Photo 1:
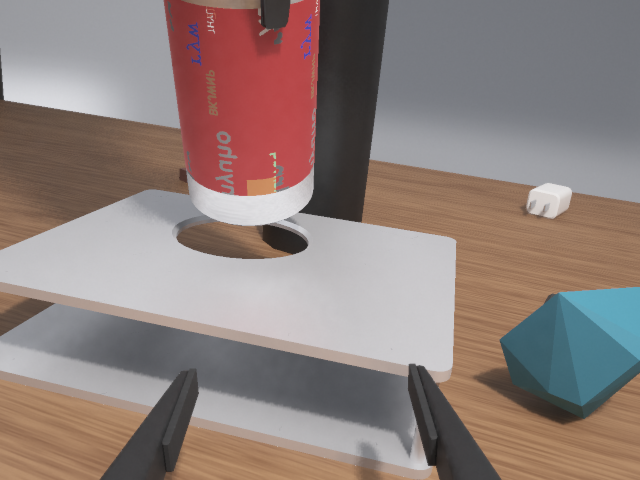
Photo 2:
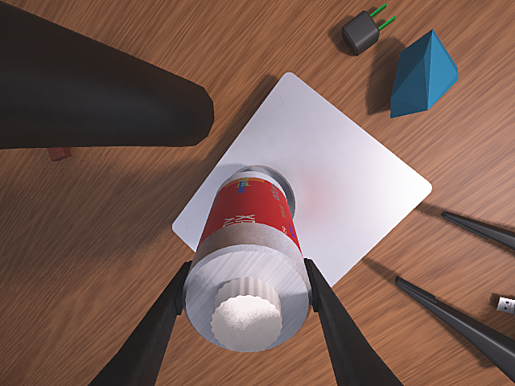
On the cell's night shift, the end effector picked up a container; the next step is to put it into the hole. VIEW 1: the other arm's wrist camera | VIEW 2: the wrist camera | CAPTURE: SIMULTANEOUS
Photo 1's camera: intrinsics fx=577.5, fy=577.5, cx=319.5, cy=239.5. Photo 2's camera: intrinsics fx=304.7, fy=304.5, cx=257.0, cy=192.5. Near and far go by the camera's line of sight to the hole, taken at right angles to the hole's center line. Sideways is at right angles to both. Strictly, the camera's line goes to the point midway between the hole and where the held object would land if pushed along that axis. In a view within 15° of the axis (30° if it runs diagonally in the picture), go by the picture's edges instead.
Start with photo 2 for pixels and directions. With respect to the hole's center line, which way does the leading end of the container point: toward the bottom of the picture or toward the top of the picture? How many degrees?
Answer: 19 degrees up
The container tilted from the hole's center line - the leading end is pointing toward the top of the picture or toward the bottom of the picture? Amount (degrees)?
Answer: 19 degrees up
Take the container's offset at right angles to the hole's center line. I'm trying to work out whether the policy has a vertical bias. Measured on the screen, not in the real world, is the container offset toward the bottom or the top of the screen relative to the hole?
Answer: Top
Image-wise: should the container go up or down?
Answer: Down
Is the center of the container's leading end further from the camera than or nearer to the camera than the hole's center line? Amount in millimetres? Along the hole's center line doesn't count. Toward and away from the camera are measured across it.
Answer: 3 mm nearer
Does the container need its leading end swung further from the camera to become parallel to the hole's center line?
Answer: No
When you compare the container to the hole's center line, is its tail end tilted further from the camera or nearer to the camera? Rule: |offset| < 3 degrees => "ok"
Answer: Nearer
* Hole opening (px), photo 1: (243, 233)
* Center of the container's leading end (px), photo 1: (251, 190)
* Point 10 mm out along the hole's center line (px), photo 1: (244, 214)
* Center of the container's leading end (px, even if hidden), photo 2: (250, 205)
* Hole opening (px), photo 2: (256, 203)
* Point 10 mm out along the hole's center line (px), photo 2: (253, 205)
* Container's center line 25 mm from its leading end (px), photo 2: (250, 218)
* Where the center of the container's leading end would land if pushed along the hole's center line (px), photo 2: (258, 201)
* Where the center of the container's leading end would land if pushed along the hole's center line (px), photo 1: (249, 234)
